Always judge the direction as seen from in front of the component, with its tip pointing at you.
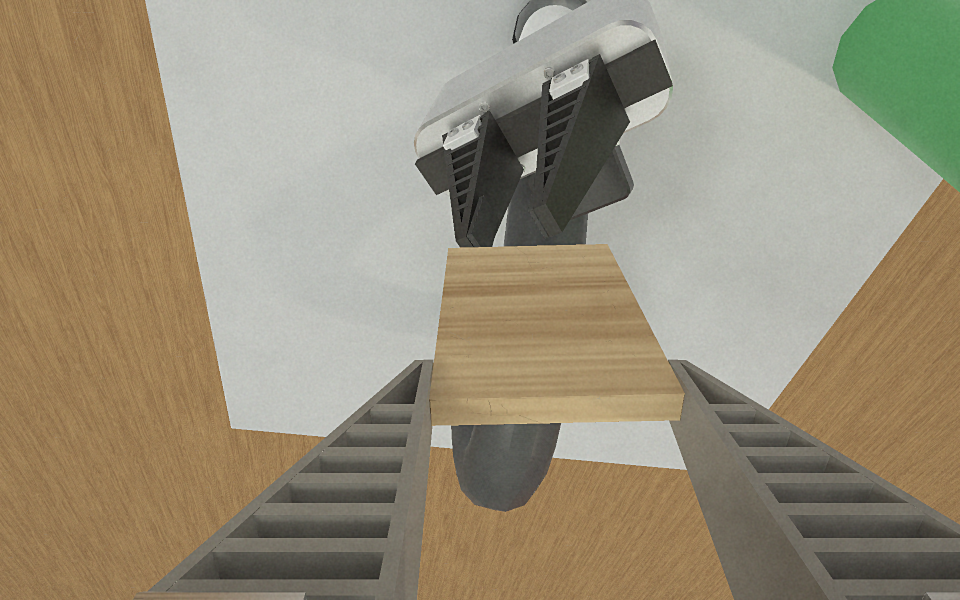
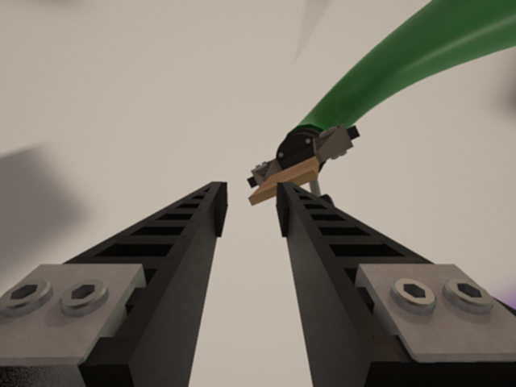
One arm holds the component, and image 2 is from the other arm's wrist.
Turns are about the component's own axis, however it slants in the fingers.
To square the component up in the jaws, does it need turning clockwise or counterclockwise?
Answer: counterclockwise
